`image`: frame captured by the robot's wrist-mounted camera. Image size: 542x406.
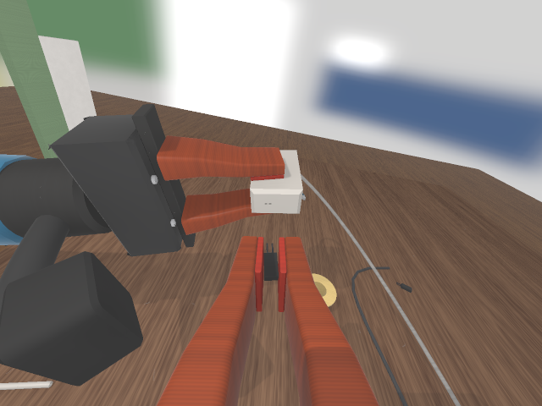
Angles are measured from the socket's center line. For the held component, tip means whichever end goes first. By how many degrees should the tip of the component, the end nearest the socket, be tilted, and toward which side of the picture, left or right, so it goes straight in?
3° to the right
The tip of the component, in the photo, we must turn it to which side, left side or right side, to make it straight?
right
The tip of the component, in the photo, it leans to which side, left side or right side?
left
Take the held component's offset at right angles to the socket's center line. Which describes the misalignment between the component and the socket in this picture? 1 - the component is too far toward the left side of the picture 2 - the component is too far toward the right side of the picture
2
